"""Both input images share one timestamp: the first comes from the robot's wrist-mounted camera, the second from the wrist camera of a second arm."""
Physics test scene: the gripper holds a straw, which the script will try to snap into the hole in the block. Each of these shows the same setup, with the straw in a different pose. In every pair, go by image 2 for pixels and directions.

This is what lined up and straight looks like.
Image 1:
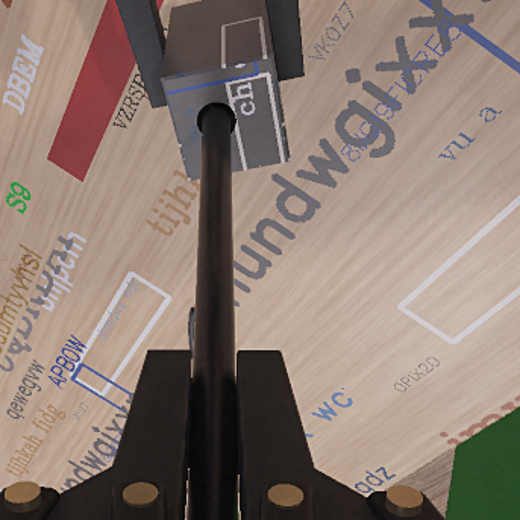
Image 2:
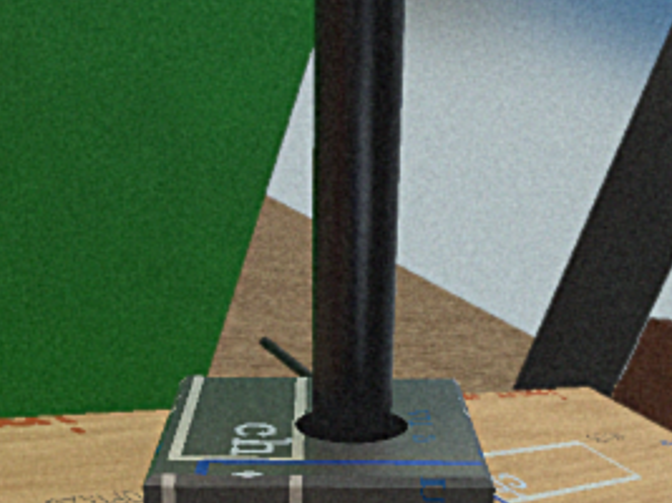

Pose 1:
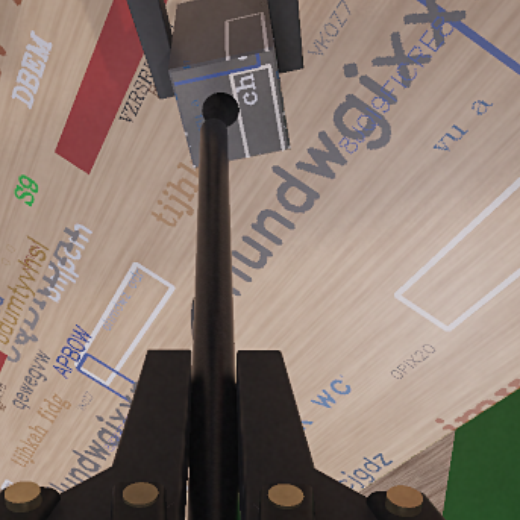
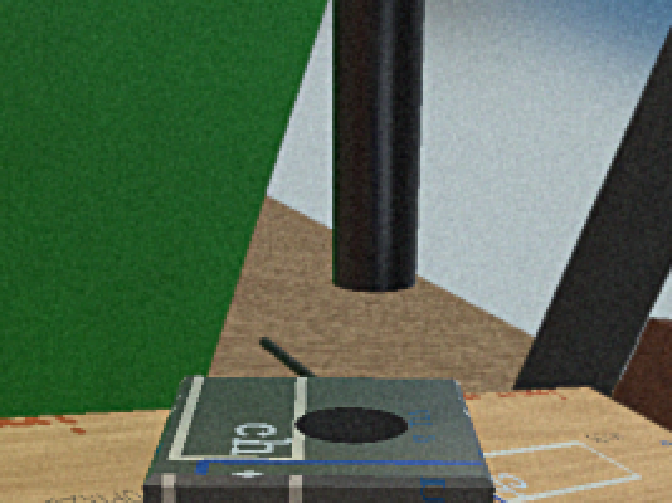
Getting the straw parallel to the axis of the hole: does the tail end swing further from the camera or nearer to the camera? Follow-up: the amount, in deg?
Further, 2 deg

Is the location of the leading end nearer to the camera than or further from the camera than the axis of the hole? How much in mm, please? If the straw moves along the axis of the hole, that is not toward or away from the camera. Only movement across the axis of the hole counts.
Nearer, 0.4 mm
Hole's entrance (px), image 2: [351, 424]

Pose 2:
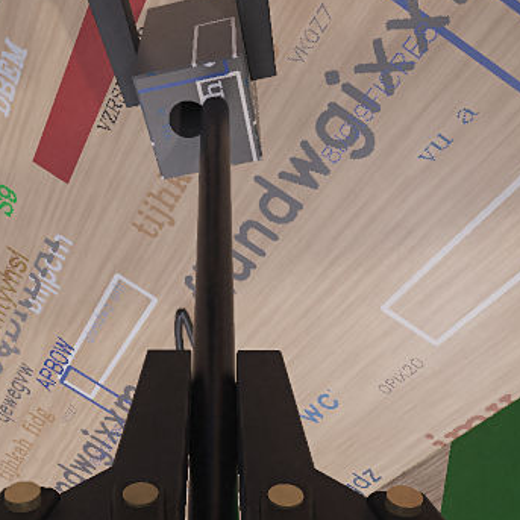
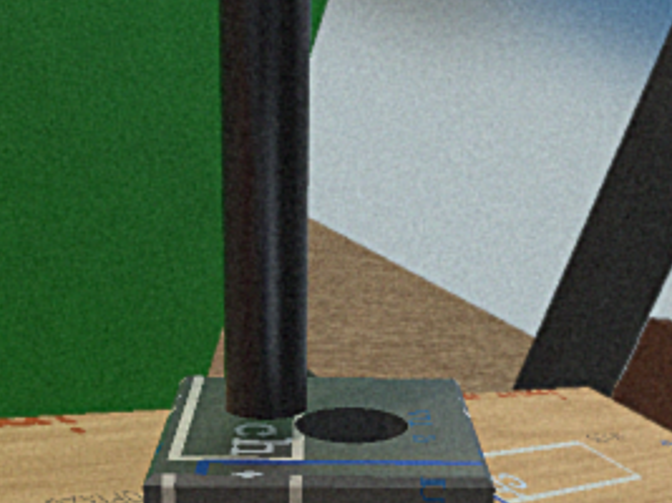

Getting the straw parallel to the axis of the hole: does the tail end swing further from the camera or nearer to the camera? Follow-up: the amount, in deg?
Nearer, 2 deg

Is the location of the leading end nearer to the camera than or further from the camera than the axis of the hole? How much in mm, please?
Nearer, 2.1 mm
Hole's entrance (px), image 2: [351, 424]

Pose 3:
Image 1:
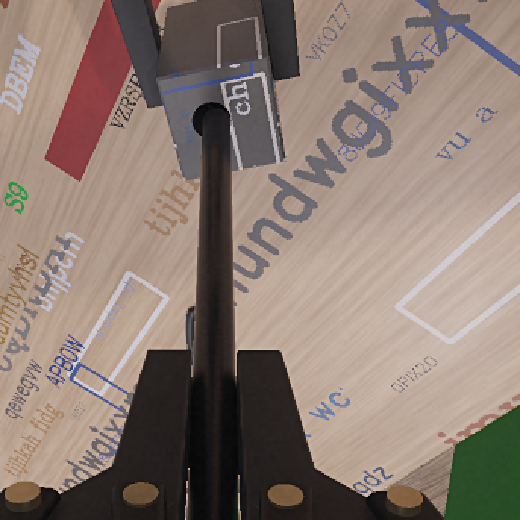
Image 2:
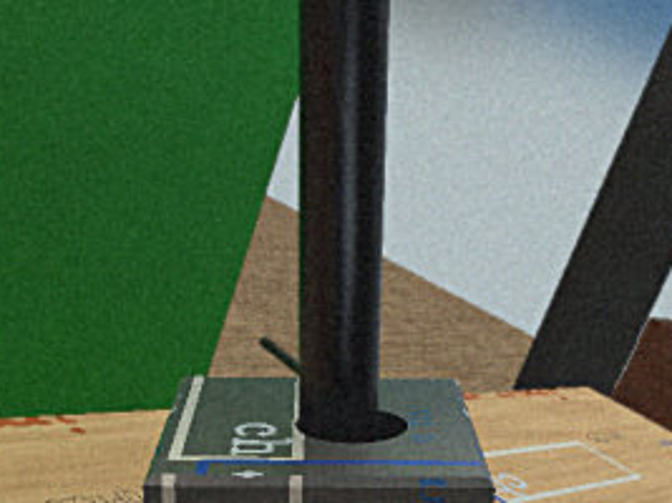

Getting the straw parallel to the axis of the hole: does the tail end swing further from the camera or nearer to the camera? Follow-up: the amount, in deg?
0 deg

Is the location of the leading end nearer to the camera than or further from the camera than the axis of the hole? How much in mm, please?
Further, 0.3 mm
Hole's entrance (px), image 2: [351, 424]

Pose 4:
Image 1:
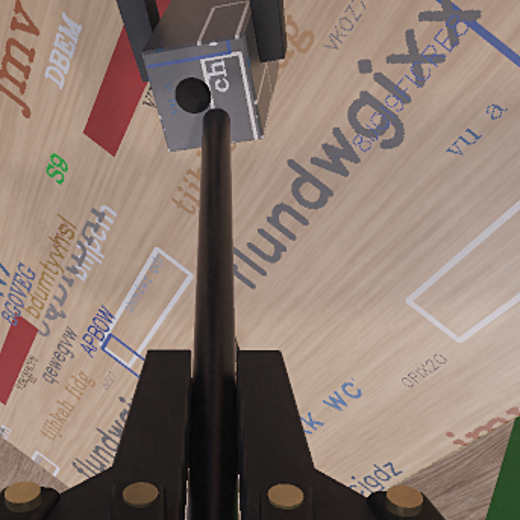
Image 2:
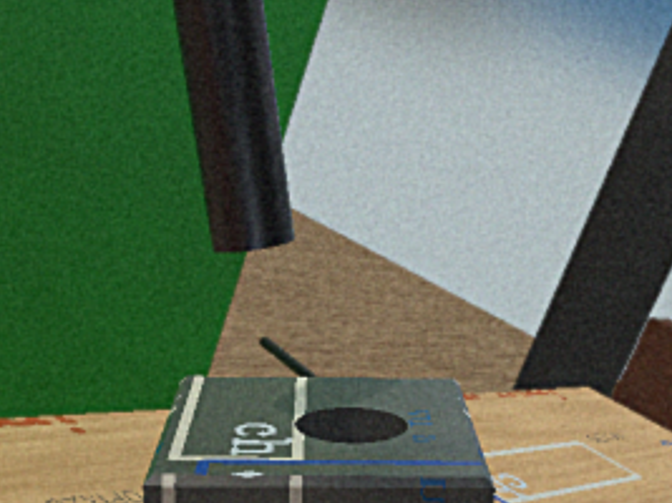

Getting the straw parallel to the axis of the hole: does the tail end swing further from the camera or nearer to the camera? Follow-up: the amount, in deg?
Nearer, 2 deg

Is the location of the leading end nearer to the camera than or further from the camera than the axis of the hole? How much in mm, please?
Further, 1.9 mm
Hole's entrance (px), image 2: [351, 424]

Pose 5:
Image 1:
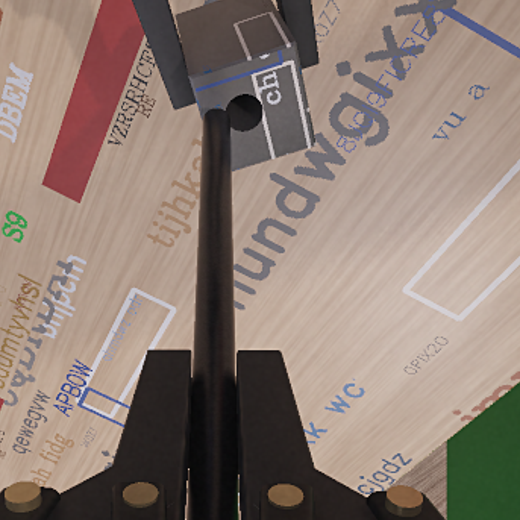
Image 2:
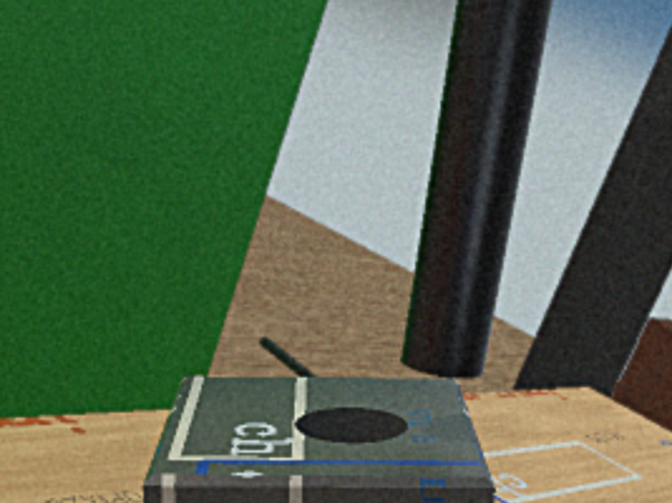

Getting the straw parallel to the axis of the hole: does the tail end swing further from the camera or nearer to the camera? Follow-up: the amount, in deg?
Nearer, 1 deg

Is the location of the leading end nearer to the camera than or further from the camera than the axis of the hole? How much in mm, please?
Nearer, 2.8 mm
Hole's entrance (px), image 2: [351, 424]
